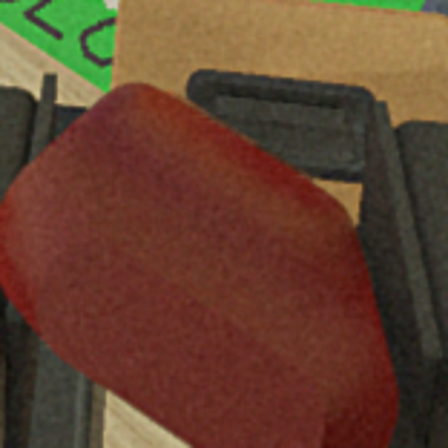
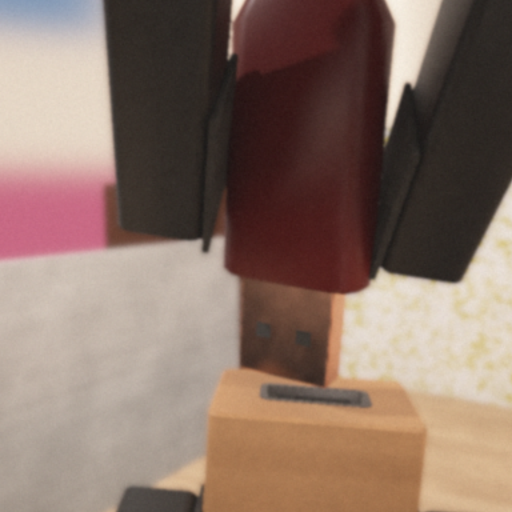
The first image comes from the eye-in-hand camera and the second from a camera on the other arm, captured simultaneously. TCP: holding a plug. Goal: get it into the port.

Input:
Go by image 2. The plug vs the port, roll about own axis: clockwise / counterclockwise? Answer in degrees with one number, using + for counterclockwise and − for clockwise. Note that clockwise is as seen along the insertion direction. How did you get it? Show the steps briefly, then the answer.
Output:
Across its leading end, its midline runs from [246, 362] to [332, 383]
Matched to the port, that would run from [240, 369] to [336, 375]
So it's rolled about 24° clockwise
Answer: -24
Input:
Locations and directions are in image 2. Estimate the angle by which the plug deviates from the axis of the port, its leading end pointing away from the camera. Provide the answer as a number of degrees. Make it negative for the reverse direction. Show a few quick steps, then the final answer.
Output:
If it were straight, the plug would be seen about 73° from end-on
It's seen about 68° from end-on
Its back end leans 73 - 68 = 5° closer to the camera, so its leading end points farther from the camera
Answer: 5
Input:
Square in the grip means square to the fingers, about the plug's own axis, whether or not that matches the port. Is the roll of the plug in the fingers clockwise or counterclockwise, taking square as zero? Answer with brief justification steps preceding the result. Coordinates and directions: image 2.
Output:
Across its leading end, its midline runs from [246, 362] to [332, 383]
Square in the fingers, that would run from [240, 369] to [336, 375]
So it's rolled about 25° clockwise
Answer: clockwise
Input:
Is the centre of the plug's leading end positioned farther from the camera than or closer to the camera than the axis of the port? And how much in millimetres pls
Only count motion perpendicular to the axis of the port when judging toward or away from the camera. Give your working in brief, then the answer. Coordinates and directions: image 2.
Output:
Leading end at [288, 372], port at [315, 395]
Gap along the axis ≈ 3.6 mm
Pushed straight in, it lands at [285, 399]
Its miss has a component of 7.2 px closer to the camera
Scale that way ≈ 2.61 px/mm
Offset = 7.2 / 2.61 = 2.8 mm
Answer: closer, 2.8 mm
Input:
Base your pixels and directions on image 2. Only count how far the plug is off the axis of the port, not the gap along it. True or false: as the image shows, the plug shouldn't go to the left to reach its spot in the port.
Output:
True
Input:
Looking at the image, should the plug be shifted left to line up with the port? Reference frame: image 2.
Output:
No
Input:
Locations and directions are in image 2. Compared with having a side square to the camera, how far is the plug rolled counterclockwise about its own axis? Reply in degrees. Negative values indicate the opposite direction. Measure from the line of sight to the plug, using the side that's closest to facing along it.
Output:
-24
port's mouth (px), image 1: [279, 125]
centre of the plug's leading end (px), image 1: [225, 159]
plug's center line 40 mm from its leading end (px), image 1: [188, 313]
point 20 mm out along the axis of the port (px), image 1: [283, 139]
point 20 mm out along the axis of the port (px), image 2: [327, 241]
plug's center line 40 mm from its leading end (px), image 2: [310, 31]
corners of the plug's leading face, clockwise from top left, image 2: [237, 367], [254, 356], [339, 377], [326, 389]
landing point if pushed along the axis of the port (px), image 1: [226, 156]
